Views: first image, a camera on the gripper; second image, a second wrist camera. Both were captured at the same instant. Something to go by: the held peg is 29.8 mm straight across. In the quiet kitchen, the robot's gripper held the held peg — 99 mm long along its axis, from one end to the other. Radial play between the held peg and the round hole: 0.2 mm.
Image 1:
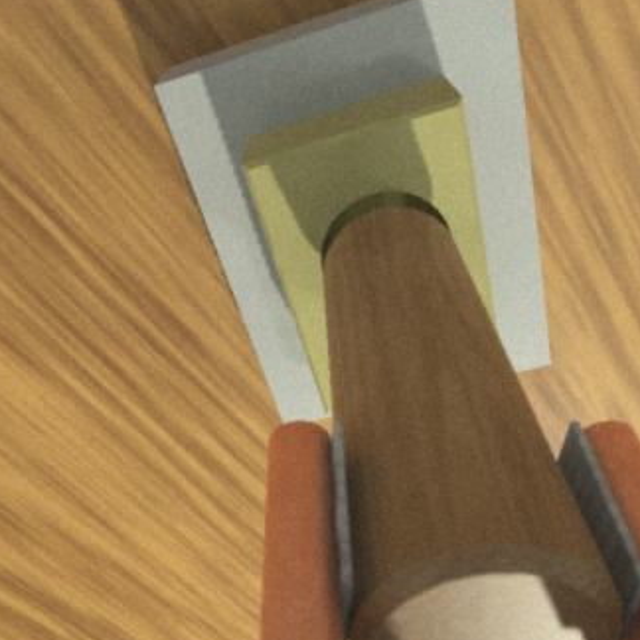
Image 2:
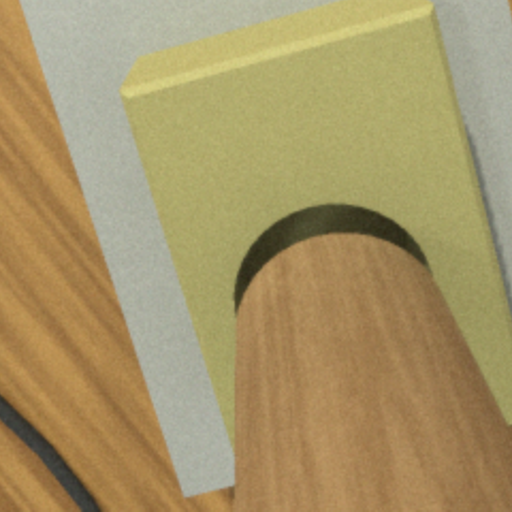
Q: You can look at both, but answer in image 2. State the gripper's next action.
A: It's lined up and straight, so slide it straight in.
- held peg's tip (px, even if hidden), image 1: [390, 269]
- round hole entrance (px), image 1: [386, 257]
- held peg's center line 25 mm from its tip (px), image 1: [404, 324]
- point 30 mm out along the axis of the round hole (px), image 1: [402, 318]
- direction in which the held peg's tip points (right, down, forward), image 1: [0.00, -0.59, 0.81]
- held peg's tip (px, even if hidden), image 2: [340, 325]
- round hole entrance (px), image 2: [334, 298]
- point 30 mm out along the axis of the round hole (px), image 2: [367, 443]
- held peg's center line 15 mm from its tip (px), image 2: [356, 395]
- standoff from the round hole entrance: 7 mm
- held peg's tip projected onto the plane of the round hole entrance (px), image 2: [334, 298]
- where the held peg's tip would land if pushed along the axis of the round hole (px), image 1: [386, 257]
